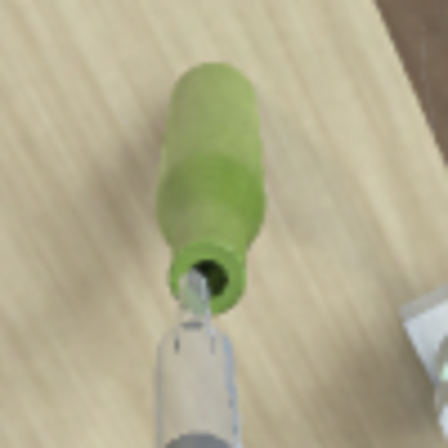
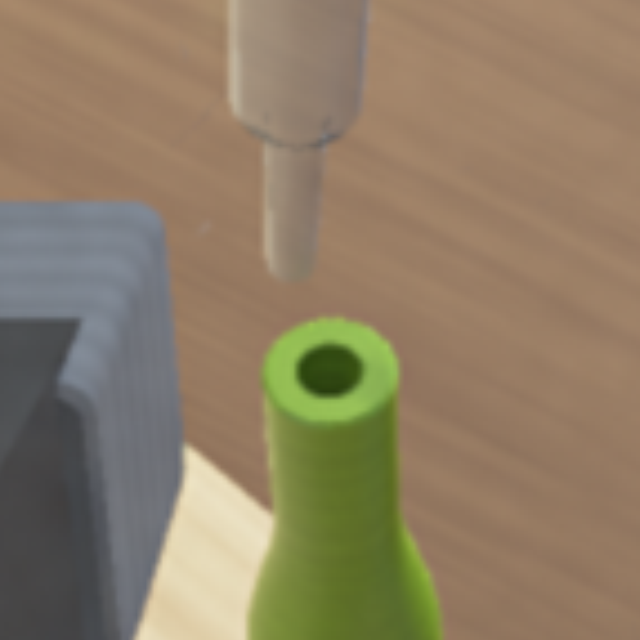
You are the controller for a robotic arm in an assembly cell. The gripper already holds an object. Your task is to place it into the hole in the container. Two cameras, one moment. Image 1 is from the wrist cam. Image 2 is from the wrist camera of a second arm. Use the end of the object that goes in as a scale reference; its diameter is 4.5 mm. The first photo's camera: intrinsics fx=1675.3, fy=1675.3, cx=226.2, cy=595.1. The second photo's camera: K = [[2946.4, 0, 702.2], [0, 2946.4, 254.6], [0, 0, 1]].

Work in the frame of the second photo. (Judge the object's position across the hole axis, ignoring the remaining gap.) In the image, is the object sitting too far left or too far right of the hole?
Left
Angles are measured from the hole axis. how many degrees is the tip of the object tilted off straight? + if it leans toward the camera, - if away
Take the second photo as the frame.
-5°
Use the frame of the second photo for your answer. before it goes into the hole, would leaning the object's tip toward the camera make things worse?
no
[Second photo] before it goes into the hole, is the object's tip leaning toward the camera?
no
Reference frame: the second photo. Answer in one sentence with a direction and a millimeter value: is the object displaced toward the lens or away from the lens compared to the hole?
It is displaced 2.1 mm away from the lens.
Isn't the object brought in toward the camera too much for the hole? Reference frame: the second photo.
No
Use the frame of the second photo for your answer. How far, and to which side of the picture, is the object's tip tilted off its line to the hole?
3° to the left
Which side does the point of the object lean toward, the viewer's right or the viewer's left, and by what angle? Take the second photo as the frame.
The viewer's left, 3°
